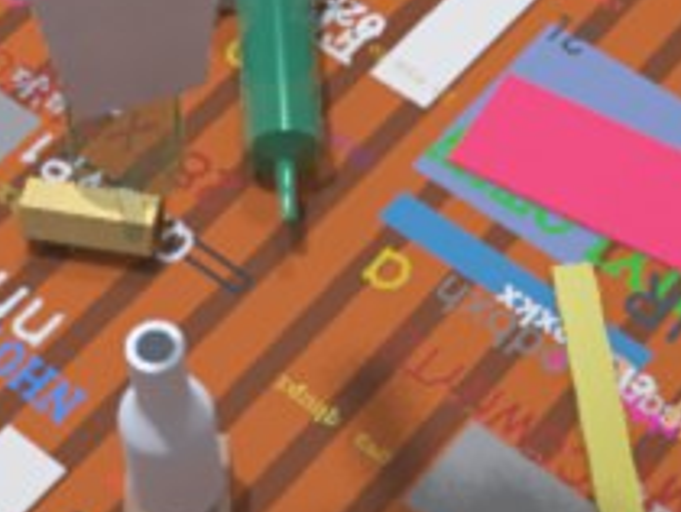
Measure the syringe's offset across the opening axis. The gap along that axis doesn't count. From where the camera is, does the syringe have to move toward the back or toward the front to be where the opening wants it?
front
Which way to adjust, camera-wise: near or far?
Near.
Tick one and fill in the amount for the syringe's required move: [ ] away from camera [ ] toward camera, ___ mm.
Toward camera, 4 mm
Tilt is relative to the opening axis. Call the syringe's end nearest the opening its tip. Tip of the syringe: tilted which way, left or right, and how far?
3° to the left
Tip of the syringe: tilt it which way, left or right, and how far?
3° to the right
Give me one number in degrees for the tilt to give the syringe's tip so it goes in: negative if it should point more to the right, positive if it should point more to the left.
-3°
